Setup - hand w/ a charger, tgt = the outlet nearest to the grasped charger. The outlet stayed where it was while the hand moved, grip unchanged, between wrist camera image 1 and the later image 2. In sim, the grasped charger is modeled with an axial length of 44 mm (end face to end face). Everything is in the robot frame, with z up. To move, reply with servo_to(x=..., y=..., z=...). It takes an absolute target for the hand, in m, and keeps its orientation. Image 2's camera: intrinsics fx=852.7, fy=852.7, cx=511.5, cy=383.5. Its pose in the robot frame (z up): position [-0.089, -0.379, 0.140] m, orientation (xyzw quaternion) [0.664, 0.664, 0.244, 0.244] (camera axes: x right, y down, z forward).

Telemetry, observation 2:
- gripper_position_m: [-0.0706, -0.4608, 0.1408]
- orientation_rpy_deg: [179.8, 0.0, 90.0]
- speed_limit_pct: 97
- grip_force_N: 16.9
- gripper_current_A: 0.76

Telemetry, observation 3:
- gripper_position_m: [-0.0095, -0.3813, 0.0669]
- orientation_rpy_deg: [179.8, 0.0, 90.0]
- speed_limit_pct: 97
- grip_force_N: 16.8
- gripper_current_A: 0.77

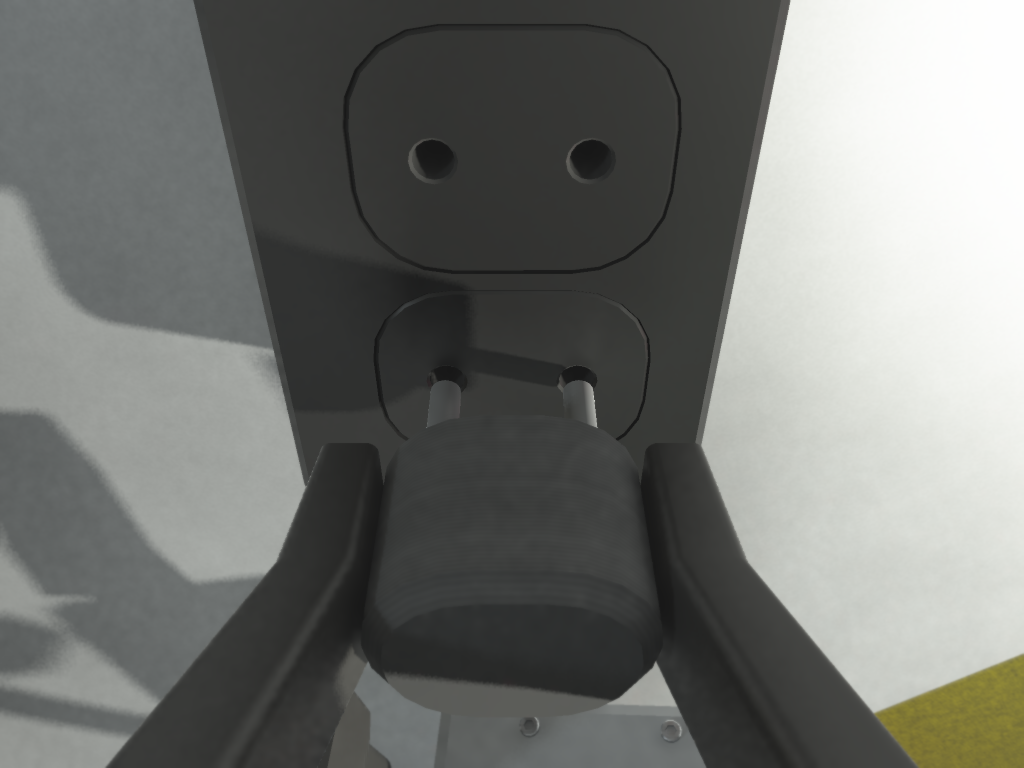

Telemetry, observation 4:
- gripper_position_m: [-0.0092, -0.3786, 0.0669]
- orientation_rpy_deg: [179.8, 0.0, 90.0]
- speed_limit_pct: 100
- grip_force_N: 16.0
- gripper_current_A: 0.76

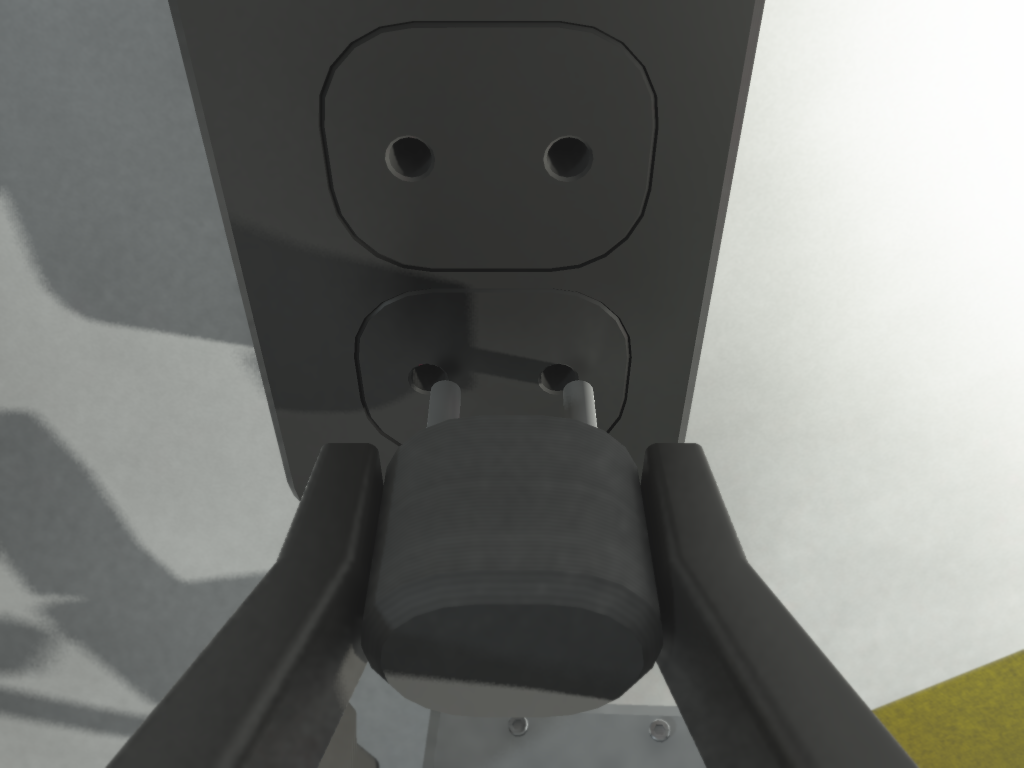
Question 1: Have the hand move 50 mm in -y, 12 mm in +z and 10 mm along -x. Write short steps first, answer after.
Now at [-0.0092, -0.3786, 0.0669]
Move by [-0.0100, -0.0500, 0.0120]
x: -0.0092 - 0.0100 = -0.0192
y: -0.3786 - 0.0500 = -0.4286
z: 0.0669 + 0.0120 = 0.0789
Answer: servo_to(x=-0.0192, y=-0.4286, z=0.0789)
